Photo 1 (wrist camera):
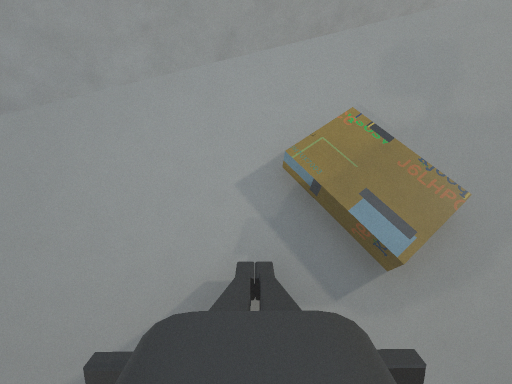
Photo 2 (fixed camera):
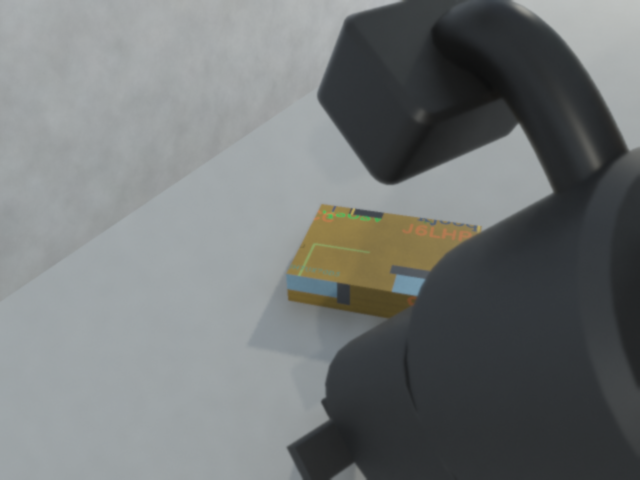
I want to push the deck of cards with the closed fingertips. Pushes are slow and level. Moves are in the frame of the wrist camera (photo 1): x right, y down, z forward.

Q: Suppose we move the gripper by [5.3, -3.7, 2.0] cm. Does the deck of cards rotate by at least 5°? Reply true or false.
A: false
